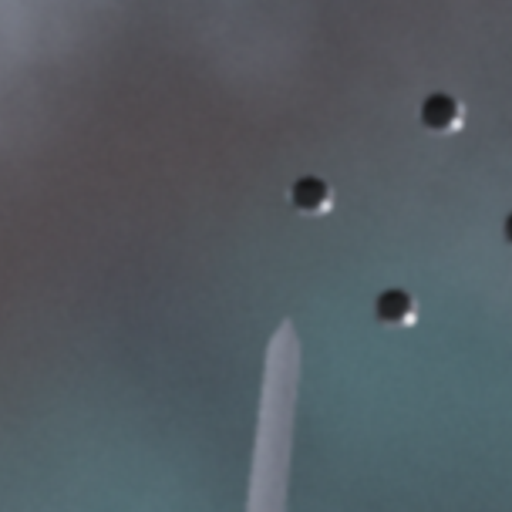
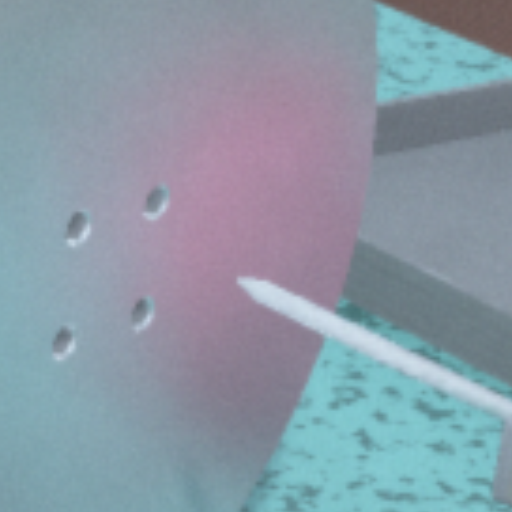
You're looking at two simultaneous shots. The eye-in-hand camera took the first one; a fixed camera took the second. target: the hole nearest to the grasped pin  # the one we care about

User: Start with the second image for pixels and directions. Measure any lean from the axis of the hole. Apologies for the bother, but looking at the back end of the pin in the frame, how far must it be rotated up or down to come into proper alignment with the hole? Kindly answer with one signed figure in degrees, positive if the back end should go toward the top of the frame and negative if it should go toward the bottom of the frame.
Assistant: +3°
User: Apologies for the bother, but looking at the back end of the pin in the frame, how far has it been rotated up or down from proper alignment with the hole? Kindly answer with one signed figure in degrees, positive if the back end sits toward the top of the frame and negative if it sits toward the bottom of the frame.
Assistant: -3°
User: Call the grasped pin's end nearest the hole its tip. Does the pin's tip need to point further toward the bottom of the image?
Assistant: Yes
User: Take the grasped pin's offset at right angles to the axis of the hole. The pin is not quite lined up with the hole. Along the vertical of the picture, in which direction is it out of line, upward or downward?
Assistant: Upward
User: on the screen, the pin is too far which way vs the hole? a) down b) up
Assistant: b
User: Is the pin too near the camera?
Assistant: Yes
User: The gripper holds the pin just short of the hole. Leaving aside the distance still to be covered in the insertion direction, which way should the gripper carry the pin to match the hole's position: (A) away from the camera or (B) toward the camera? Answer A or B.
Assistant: A
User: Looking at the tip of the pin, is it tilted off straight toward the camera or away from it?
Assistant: Away
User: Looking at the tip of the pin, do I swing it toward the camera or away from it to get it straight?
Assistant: Toward
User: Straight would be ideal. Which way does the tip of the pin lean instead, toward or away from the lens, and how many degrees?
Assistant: Away from the lens, 6°
